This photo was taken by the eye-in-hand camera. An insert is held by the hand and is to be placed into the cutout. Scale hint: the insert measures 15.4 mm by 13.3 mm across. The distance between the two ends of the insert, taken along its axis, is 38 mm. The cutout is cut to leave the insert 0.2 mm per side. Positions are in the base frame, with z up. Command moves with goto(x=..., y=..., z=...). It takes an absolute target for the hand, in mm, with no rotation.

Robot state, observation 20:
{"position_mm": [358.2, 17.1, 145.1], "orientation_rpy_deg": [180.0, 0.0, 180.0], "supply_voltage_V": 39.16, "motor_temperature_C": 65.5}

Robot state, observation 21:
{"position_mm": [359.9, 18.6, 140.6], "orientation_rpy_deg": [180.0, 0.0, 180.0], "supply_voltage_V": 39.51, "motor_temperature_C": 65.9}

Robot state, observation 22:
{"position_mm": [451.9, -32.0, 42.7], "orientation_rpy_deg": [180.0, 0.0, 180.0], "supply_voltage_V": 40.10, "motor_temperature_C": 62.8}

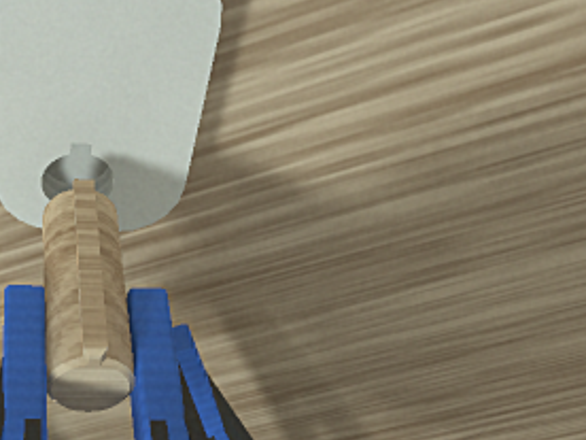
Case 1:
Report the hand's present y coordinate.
-32.0
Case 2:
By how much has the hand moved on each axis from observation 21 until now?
[92.0, -50.6, -97.9]
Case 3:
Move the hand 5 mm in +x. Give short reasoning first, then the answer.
Now at [451.9, -32.0, 42.7]
Move by [5.0, 0.0, 0.0]
x: 451.9 + 5.0 = 456.9
y: -32.0 + 0.0 = -32.0
z: 42.7 + 0.0 = 42.7
Answer: goto(x=456.9, y=-32.0, z=42.7)
